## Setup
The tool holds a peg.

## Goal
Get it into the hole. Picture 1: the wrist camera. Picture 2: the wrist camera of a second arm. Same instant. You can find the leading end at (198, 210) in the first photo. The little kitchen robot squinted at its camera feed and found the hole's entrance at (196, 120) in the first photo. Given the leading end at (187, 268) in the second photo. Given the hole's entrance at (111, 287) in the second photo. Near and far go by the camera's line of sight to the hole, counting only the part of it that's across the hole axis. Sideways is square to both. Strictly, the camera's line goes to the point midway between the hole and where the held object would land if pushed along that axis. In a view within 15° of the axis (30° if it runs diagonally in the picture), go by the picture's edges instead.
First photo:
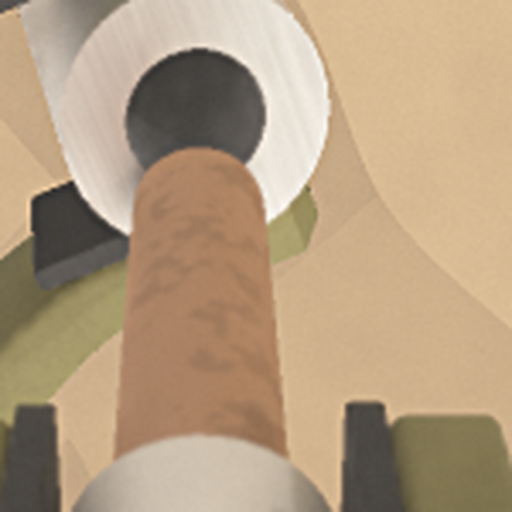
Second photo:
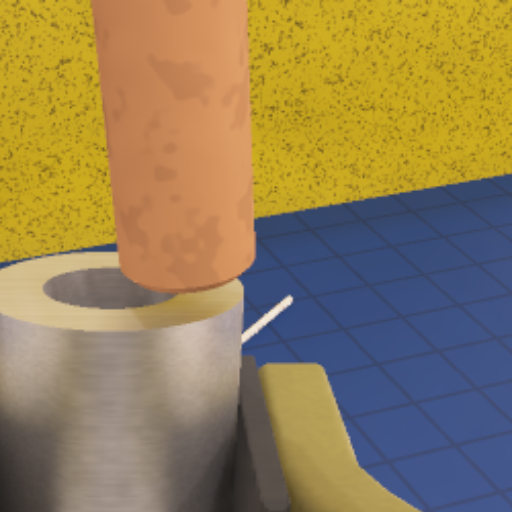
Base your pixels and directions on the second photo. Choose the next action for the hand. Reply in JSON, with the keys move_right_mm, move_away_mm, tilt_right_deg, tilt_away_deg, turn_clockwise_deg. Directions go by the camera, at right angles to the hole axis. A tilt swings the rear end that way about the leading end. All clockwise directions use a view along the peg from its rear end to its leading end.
{"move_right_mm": -5.8, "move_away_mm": 2.2, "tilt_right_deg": 6, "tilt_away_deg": 8, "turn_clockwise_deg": 0}
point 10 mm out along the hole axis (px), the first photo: (220, 169)
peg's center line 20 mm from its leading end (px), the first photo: (199, 314)
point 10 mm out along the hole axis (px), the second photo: (111, 155)
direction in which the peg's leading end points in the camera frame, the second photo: [0.10, 0.81, 0.57]
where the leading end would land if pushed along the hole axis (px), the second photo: (186, 296)
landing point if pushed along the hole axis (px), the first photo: (194, 198)
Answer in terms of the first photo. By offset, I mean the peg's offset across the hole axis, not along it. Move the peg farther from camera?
No
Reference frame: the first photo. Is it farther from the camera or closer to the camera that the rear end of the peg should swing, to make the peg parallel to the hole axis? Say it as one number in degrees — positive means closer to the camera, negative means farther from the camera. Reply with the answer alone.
-6.3
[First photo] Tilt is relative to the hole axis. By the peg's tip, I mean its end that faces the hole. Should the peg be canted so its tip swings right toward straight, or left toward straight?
Left
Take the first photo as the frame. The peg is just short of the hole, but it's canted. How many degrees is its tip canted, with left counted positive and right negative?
-7.9°
